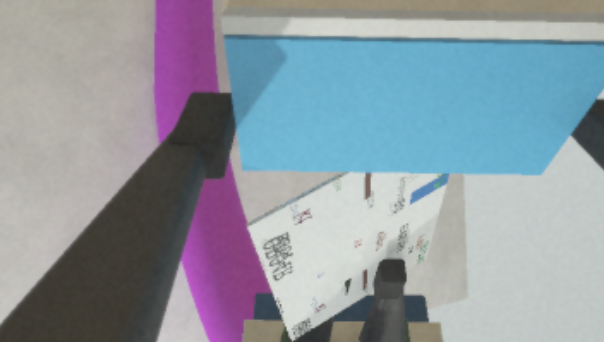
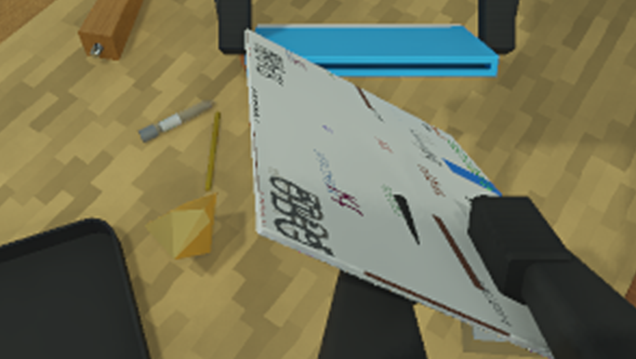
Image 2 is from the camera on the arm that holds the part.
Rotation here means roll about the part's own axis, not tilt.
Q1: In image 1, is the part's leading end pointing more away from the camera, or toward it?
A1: toward
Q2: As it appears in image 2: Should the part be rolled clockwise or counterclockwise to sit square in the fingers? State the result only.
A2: counterclockwise
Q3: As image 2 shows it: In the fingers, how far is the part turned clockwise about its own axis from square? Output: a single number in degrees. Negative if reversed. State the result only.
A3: 29
